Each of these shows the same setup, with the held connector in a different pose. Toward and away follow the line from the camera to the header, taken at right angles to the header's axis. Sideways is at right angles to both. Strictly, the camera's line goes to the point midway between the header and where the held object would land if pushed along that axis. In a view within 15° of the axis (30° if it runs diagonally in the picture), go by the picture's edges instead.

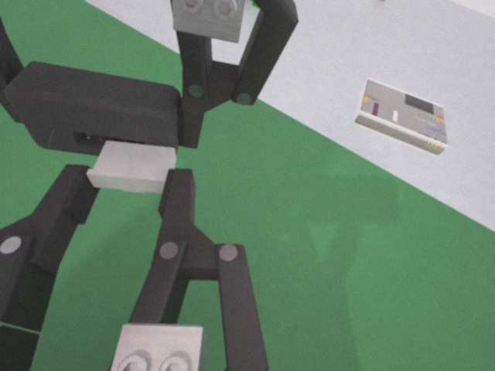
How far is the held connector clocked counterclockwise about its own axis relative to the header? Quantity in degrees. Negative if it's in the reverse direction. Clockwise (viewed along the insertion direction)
3

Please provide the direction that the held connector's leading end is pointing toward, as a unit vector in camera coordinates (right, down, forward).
[0.02, -0.80, 0.60]

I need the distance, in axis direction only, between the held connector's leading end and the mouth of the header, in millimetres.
0.8

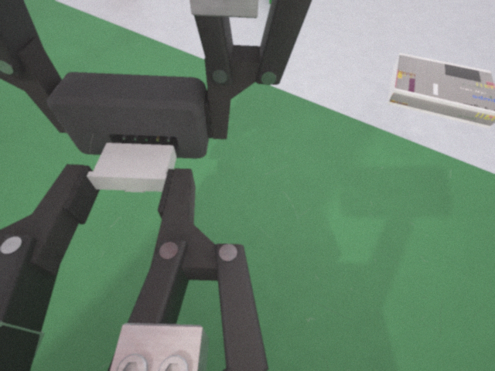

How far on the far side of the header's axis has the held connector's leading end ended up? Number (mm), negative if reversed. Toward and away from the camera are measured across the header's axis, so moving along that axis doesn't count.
0.0

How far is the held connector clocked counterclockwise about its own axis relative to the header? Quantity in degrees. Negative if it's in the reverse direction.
0

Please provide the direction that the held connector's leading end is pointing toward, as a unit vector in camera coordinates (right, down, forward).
[0.02, -0.80, 0.60]

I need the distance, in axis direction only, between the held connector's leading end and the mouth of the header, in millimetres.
3.9

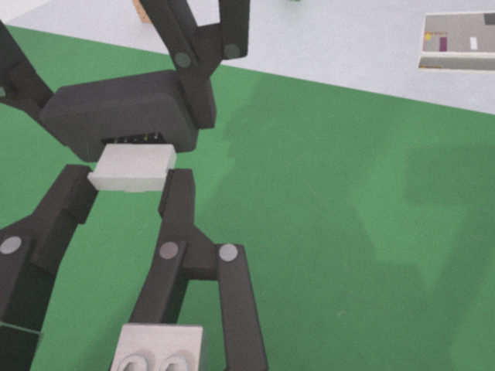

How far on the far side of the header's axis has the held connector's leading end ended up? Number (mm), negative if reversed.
-3.4

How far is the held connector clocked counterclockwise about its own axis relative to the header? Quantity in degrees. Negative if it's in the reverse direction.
-9

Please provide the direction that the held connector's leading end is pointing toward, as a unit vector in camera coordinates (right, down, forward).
[0.02, -0.80, 0.60]

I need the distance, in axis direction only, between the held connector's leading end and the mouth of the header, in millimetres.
5.0

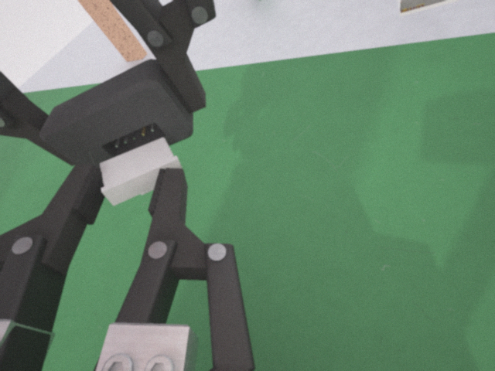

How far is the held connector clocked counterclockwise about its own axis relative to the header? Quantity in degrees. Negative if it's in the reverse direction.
-15

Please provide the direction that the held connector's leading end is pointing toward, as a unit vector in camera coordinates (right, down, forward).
[-0.47, -0.62, 0.63]

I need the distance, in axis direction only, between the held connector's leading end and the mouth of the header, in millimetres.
8.3

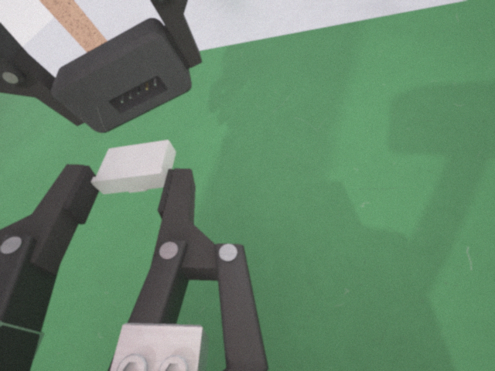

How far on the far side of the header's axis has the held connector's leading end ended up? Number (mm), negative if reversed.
2.5

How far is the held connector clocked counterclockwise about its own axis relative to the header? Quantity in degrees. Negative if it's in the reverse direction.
-9

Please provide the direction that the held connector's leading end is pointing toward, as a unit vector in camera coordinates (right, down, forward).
[0.02, -0.80, 0.60]

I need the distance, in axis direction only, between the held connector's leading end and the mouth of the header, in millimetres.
31.2
